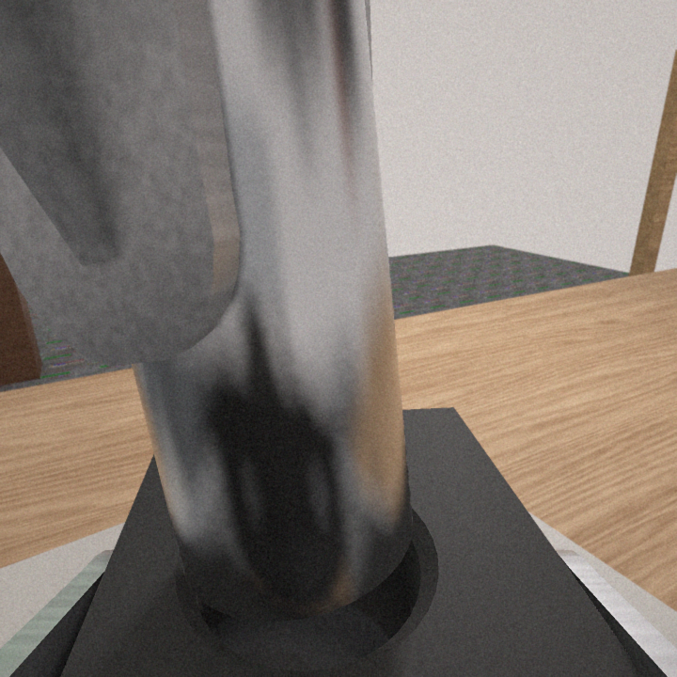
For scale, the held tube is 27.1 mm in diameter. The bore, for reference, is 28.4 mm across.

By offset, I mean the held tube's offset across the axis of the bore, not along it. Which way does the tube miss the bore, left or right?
left
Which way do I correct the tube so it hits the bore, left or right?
right
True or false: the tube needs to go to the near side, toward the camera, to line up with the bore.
False
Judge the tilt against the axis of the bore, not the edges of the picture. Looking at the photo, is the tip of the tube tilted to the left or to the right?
To the right.
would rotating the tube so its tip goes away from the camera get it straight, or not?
yes
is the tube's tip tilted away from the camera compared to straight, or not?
no
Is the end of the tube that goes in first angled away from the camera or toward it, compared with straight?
toward
